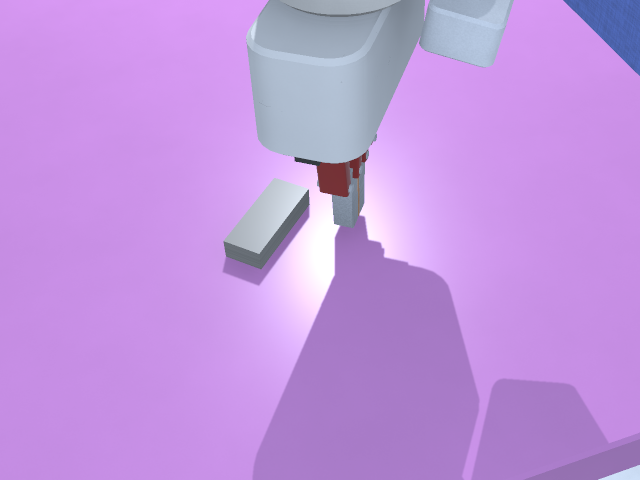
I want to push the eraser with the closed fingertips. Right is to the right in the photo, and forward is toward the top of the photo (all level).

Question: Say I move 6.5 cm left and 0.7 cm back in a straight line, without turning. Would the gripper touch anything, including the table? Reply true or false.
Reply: true
